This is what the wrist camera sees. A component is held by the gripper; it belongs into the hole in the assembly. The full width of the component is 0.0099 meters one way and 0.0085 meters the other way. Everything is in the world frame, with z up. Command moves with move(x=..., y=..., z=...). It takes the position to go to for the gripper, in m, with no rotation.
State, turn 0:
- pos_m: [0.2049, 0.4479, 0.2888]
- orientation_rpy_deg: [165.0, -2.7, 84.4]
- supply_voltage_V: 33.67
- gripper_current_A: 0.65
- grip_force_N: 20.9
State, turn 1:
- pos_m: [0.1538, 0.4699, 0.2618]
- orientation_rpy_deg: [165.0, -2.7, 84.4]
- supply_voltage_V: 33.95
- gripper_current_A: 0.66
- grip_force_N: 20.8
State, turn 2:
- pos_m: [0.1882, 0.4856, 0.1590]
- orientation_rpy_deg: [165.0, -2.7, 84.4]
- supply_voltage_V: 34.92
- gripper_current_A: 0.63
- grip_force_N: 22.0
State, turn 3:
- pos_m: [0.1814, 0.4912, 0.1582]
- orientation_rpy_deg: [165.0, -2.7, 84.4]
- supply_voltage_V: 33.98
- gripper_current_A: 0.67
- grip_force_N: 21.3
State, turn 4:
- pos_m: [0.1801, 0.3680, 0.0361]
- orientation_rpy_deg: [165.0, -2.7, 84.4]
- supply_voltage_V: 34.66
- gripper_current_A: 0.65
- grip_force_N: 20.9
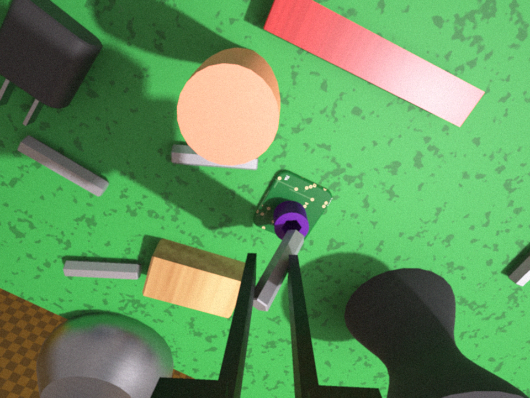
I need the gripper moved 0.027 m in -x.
move(x=0.1531, y=0.3680, z=0.0361)

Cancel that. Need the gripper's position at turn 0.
[0.2049, 0.4479, 0.2888]
